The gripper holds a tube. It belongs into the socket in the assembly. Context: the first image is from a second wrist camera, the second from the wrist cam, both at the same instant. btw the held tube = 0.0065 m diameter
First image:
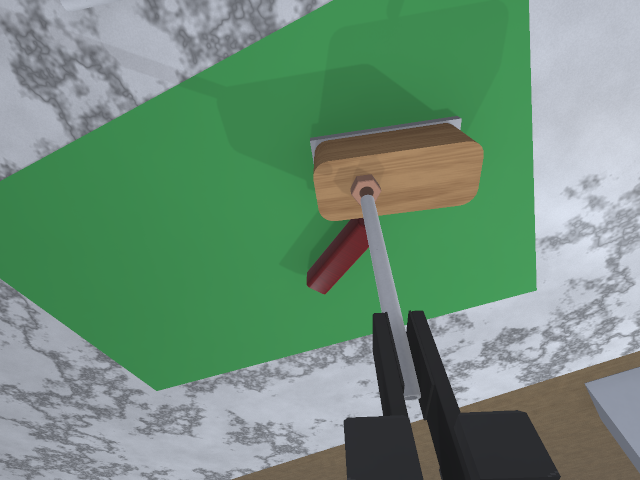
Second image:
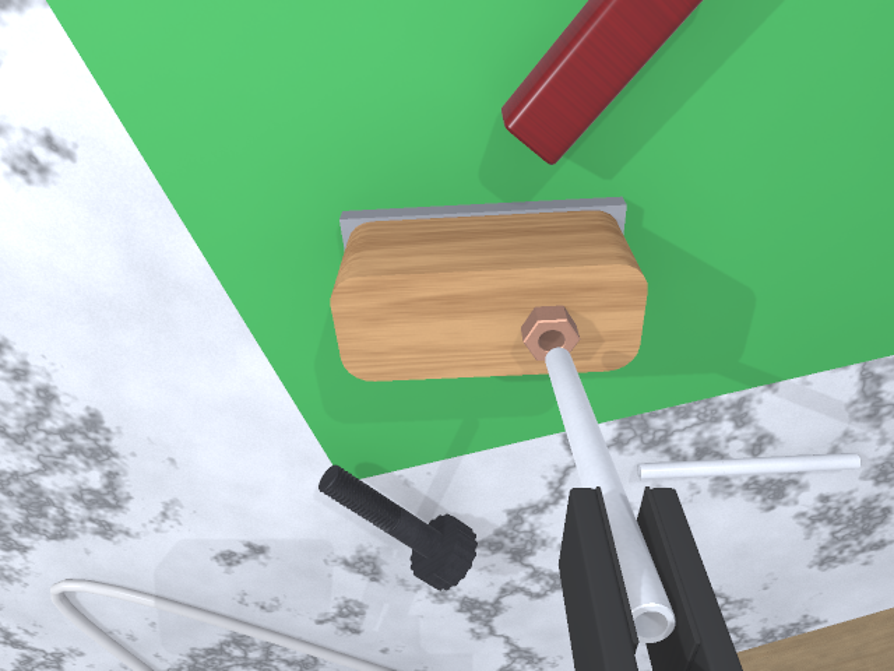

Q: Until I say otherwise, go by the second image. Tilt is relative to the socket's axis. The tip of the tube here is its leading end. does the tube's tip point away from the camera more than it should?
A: yes
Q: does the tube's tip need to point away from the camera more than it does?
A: no
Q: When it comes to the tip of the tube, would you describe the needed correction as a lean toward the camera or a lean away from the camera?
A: Toward
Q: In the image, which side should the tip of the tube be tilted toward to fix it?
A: Right
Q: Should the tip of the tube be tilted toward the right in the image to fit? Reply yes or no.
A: yes
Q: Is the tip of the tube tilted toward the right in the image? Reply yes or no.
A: no
